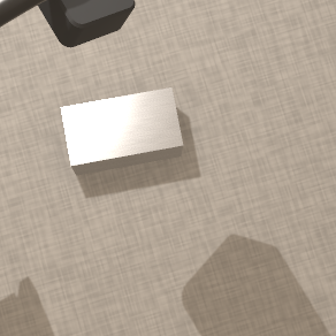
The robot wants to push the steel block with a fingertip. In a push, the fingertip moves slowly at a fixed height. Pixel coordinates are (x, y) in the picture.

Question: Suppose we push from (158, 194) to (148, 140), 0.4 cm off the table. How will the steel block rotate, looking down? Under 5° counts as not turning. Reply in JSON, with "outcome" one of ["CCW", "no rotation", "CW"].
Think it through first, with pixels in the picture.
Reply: In the picture, it goes mostly up.
The center of mass is at (122, 132). Projected to the push's height, it's at (123, 137).
The push's line passes right of the center of mass.
Pushing up, right of the center of mass, turns it counterclockwise.
Answer: {"outcome": "CCW"}
